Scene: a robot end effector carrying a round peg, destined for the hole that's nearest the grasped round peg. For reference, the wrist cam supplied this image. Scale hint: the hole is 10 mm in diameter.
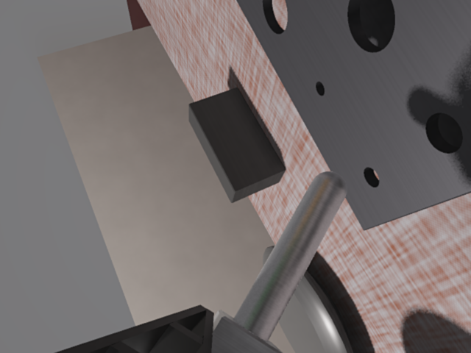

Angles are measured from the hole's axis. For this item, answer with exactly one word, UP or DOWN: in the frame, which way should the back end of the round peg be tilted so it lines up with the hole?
UP
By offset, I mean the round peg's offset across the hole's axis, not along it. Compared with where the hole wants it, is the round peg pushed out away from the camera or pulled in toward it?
Pushed out
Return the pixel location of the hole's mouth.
(443, 133)
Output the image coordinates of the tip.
(336, 174)
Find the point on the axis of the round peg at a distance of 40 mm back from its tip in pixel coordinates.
(252, 326)
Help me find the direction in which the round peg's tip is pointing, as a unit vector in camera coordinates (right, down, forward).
[0.52, -0.81, 0.26]
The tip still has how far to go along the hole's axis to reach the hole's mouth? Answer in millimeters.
24 mm
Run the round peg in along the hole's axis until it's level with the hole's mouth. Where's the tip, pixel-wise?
(411, 140)
